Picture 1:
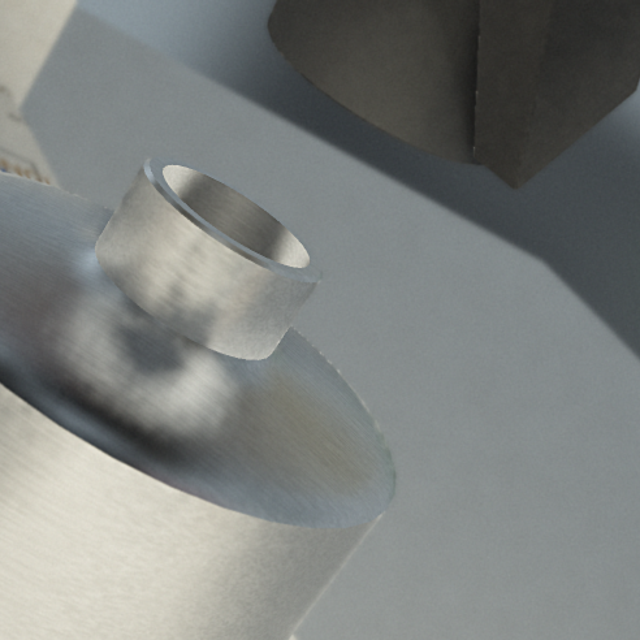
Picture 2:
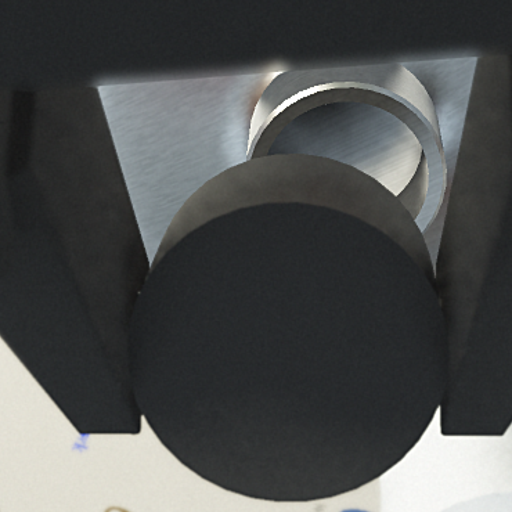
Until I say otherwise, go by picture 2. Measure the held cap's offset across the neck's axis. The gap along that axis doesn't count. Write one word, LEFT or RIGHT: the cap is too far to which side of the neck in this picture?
LEFT
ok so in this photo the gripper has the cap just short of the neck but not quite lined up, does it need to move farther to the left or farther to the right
farther to the right
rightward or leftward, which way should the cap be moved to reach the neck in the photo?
rightward
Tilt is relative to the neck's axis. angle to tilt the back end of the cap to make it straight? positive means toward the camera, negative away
-11°
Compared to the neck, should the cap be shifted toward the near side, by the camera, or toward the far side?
Toward the near side, 2.3 mm.
